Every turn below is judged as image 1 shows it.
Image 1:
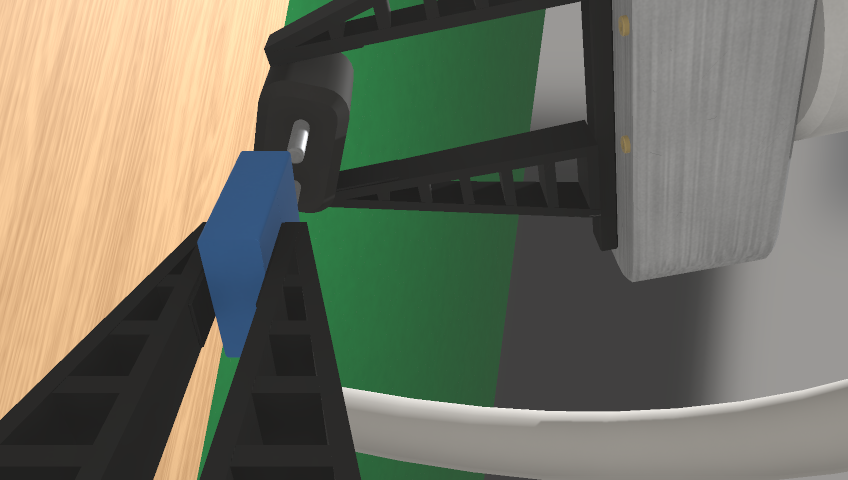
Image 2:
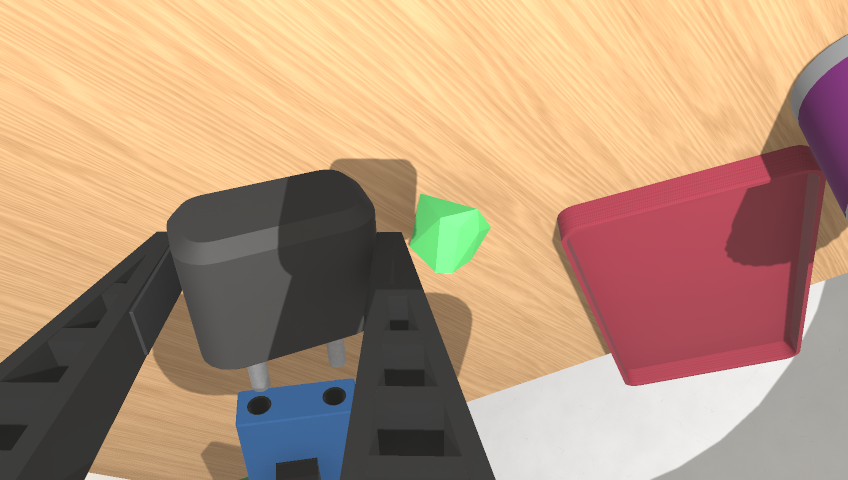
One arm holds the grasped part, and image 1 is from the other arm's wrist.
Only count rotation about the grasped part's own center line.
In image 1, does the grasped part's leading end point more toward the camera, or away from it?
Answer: toward

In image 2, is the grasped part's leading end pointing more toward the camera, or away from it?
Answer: away

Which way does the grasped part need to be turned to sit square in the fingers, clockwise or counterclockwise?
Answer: counterclockwise
